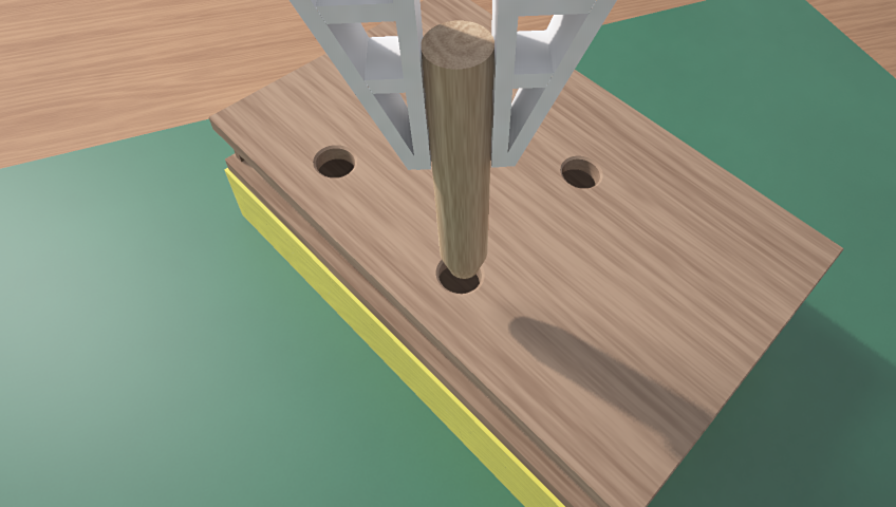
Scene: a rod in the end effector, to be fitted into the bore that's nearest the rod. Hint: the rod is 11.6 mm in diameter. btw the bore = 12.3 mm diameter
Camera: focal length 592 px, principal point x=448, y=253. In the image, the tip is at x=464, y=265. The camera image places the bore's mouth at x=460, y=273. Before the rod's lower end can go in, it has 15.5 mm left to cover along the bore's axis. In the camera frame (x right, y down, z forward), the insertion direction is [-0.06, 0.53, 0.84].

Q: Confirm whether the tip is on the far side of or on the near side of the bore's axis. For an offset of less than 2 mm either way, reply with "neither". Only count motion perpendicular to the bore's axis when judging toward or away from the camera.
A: near side
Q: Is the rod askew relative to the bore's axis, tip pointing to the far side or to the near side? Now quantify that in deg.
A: far side, 1 degree
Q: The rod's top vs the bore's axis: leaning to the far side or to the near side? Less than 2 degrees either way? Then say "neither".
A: neither
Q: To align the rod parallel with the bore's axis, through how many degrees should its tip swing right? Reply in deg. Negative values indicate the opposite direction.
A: -6
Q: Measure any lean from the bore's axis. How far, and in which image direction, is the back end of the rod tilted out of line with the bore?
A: 6° to the left
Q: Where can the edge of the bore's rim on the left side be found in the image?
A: x=438, y=270
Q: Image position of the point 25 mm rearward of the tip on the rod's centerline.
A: x=462, y=205
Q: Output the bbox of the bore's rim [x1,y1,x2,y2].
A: [438, 255, 481, 292]
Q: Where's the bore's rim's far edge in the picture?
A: x=463, y=255
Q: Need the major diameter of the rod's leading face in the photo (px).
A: 30 px
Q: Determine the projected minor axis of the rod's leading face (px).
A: 26 px
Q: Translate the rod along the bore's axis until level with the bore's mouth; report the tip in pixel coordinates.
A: x=459, y=294
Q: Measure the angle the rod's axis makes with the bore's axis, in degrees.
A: 6 degrees
